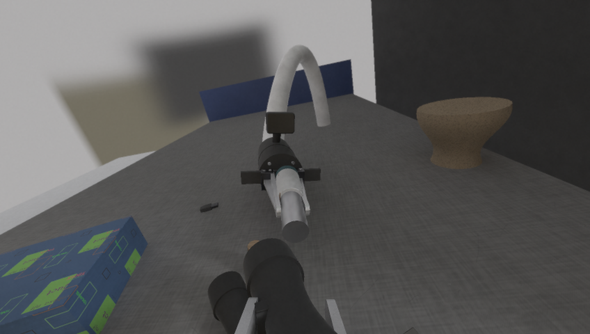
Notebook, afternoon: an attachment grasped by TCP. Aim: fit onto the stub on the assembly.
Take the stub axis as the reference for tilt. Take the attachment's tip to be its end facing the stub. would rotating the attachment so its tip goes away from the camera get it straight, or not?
no
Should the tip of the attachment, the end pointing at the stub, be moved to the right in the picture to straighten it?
Yes
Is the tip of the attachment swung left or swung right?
It's swung left.
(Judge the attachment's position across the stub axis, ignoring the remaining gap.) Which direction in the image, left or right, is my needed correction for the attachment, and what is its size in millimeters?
Right, 22 mm
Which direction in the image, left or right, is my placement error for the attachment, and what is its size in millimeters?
Left, 22 mm
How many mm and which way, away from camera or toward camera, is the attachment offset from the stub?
4 mm toward the camera.
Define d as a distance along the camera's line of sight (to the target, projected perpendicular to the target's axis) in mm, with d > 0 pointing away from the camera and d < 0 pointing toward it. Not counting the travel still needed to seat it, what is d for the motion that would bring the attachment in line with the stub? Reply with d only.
4
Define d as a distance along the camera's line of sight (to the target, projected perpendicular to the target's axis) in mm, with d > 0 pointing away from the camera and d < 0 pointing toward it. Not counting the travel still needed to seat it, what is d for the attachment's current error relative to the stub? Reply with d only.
-4
